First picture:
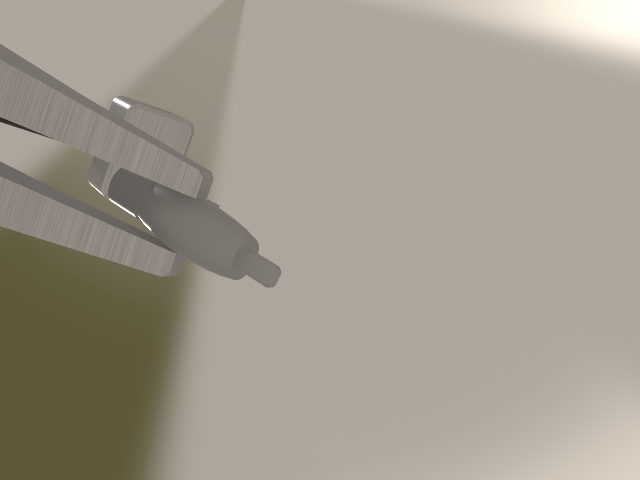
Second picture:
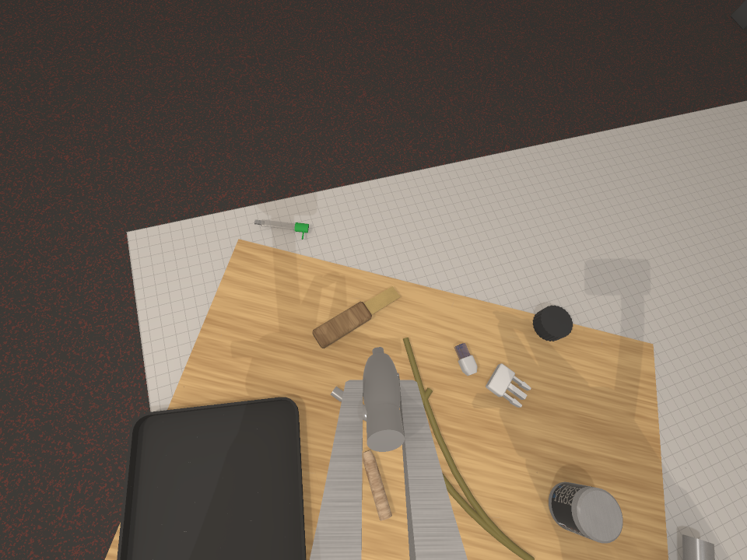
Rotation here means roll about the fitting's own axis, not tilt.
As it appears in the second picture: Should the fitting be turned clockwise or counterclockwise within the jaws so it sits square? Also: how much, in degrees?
Clockwise, 10°
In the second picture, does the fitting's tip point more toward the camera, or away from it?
Away
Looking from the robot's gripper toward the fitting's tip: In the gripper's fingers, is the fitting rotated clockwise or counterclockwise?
Counterclockwise
